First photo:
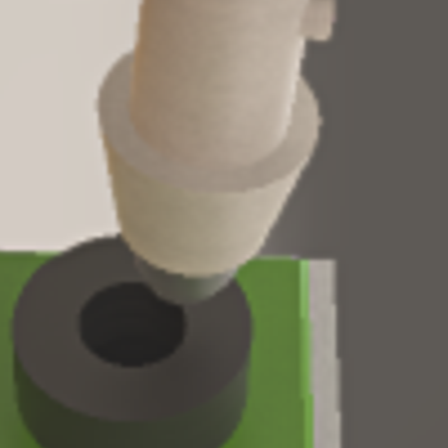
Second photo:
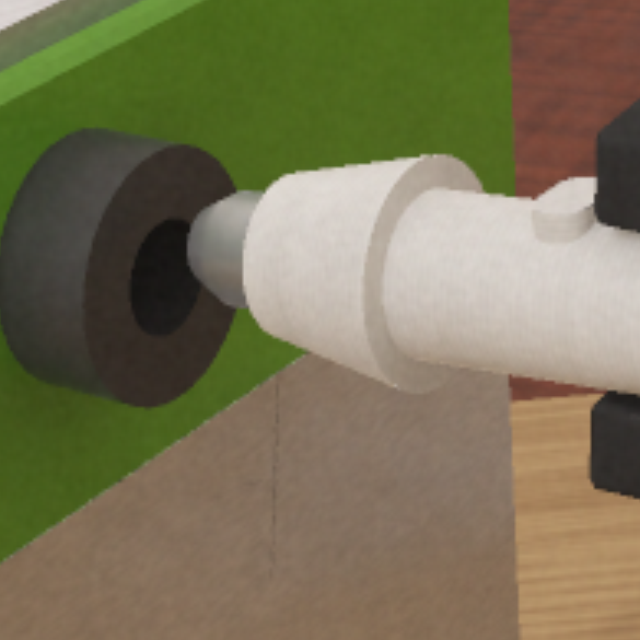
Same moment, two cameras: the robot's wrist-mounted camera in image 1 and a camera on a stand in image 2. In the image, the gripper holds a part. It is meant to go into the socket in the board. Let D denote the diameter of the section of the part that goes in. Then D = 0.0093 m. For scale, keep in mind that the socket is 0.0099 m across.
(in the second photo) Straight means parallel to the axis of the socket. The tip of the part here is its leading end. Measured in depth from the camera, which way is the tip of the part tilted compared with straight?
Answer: Away from the camera

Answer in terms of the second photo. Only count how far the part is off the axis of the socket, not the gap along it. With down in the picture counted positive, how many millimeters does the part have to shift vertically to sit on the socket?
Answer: 3.4 mm

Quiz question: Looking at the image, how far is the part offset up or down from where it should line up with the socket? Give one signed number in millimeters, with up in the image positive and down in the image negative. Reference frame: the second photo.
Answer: +3.4 mm

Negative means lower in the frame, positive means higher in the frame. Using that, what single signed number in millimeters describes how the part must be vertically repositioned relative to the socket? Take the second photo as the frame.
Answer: -3.4 mm

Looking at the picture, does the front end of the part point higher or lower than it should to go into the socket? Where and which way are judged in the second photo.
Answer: lower

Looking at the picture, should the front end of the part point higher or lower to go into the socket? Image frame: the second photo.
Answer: higher

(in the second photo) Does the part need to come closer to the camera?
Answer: No.
